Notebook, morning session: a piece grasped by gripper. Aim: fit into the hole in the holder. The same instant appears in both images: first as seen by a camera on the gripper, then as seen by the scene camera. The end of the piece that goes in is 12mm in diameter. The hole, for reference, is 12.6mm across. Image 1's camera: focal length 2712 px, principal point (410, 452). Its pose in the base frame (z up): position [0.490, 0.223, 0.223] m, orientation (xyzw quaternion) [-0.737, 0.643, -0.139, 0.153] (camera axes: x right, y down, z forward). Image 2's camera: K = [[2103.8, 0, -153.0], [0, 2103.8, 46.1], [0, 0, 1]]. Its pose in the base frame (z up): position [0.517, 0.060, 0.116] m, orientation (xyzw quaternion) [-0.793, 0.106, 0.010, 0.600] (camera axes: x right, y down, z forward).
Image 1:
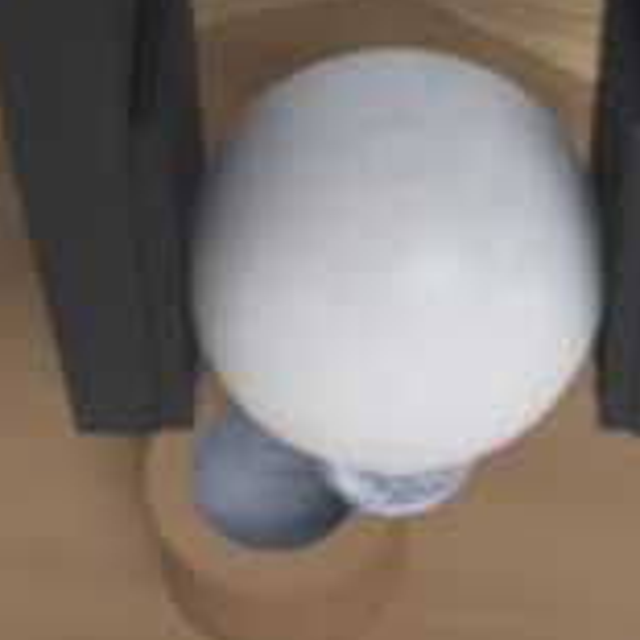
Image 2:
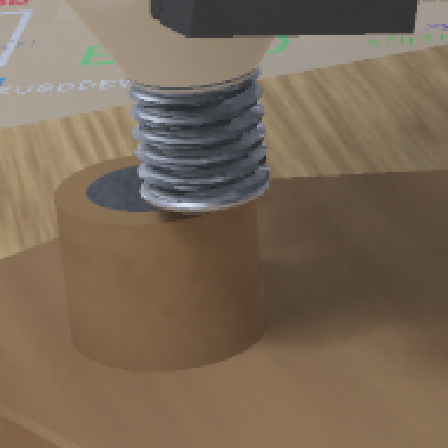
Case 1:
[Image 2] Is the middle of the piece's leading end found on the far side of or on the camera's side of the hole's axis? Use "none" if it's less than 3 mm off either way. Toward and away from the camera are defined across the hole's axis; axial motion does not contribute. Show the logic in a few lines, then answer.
Image 2: lower end at (205, 190), hole at (152, 186)
Image 1: lower end at (394, 441), hole at (276, 471)
Let g be the gap along the axis, d the offset away from image 2's camera, and s the offset to the right in image 2
s ≈ 4.7 mm
In image 2 it looks -0.8 mm out along the axis: 0.93 g + 0.36 d = -0.8
In image 1 it looks 8.6 mm across the axis (right is positive): -0.87 d + 0.49 s = 8.6
Solving: g = 1.9 mm, d = -7.2 mm
=> Camera's side
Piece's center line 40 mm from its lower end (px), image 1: (397, 159)
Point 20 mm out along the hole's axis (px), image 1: (264, 348)
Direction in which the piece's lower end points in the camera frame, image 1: [-0.01, 0.40, 0.91]
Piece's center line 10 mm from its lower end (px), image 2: (194, 86)
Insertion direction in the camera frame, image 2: [0.14, 0.95, 0.28]
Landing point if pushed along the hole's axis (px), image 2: (207, 210)
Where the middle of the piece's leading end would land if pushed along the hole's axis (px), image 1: (394, 452)
